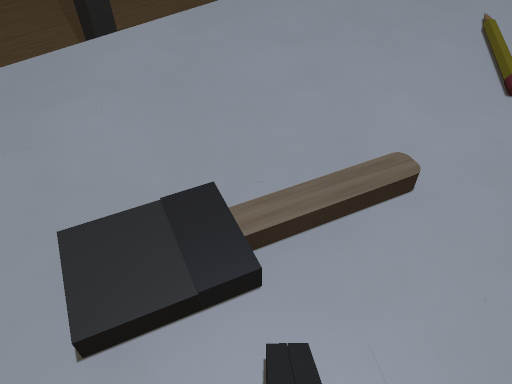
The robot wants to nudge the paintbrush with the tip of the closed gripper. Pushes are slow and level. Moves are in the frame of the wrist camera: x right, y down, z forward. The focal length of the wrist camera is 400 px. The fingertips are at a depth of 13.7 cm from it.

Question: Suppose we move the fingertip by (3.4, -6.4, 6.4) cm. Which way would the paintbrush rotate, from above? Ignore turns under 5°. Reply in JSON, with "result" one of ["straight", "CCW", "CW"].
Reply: {"result": "CCW"}
